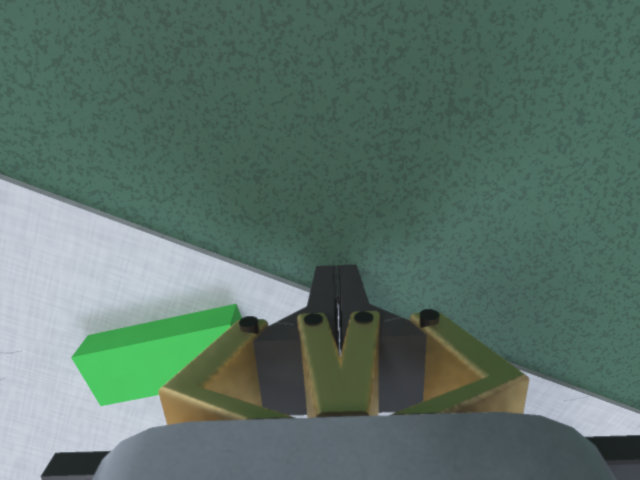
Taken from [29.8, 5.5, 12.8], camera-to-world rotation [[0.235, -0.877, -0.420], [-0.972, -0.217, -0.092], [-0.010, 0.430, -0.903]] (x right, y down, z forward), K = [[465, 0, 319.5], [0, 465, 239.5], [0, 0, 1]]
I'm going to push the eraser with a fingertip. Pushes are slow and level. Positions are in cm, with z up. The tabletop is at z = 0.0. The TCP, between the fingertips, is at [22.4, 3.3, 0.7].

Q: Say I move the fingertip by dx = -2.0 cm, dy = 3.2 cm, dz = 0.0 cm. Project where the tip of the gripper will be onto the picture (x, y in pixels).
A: [225, 330]

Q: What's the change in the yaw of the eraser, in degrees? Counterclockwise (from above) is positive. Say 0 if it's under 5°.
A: 0

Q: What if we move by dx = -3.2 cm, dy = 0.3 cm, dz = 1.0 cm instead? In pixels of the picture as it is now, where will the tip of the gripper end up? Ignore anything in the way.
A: [303, 397]

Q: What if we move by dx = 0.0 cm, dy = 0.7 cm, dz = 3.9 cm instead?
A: [310, 385]
